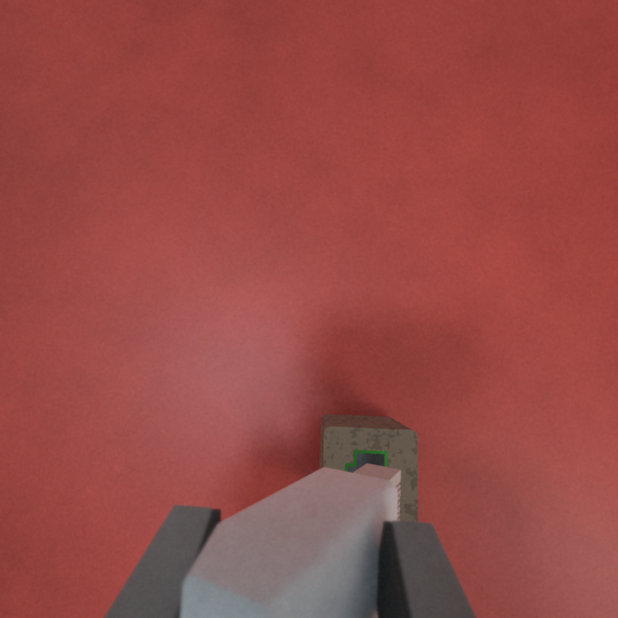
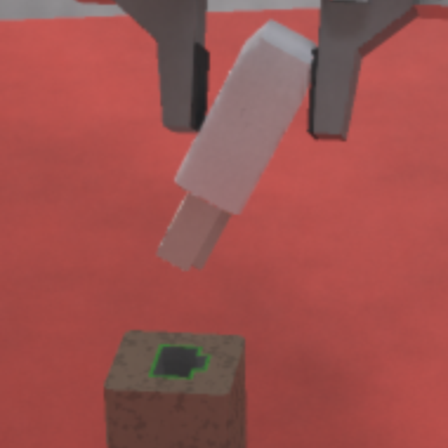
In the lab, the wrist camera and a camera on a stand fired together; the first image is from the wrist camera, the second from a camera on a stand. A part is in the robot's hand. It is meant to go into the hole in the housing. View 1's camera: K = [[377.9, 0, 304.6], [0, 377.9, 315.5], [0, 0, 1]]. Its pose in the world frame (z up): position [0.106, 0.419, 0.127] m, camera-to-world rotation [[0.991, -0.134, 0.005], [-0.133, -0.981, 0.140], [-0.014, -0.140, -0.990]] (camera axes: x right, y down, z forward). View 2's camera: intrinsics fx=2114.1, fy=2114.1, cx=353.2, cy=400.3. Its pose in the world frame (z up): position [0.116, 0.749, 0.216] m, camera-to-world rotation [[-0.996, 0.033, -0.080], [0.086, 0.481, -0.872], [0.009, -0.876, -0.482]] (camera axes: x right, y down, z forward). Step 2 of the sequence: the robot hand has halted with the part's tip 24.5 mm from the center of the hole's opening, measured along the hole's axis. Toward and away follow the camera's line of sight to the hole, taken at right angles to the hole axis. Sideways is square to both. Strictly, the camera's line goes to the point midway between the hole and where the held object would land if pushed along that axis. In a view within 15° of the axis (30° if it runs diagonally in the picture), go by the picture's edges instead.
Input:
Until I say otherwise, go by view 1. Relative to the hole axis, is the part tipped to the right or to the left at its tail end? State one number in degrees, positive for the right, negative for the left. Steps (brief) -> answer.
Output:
Leading end at (382, 497)
30 mm back along its center line: (310, 572)
If it were straight, that would be at (434, 589)
The difference has a component of 105.2 px to the left
At about 8.78 px/mm, that's 105.2 / 8.78 = 12.0 mm
Its tail end leans asin(12.0 / 30) = 24° that way, so its leading end points to the right
Answer: -24
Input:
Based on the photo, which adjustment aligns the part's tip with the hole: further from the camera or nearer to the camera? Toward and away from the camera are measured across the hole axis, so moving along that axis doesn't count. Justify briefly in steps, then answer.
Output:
View 1: leading end at (382, 497), hole at (370, 478)
View 2: leading end at (176, 252), hole at (175, 361)
Let g be the gap along the axis, d the offset away from view 1's camera, and s the offset to the right in view 1
s ≈ 0.4 mm
In view 1 it looks 4.0 mm out along the axis: 0.3 g + 0.96 d - 0.01 s = 4.0
In view 2 it looks 20.1 mm out along the axis: 0.89 g + 0.43 d - 0.17 s = 20.1
Solving: g = 24.3 mm, d = -3.4 mm
Answer: further
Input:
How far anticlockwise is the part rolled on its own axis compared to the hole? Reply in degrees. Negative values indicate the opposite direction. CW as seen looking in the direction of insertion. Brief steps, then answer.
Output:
Across its leading end, its midline runs from (360, 492) to (406, 503)
Matched to the hole, that would run from (360, 493) to (406, 502)
So it's rolled about 1° clockwise
Answer: -1
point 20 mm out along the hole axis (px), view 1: (385, 506)
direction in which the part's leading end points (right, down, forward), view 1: [0.47, 0.12, 0.87]
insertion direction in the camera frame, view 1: [0.01, 0.14, 0.99]
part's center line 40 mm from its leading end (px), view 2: (274, 70)
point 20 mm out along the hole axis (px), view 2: (172, 266)
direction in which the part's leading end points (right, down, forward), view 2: [-0.46, 0.77, 0.45]
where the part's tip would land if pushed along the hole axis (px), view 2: (180, 369)
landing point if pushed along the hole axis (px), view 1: (364, 465)
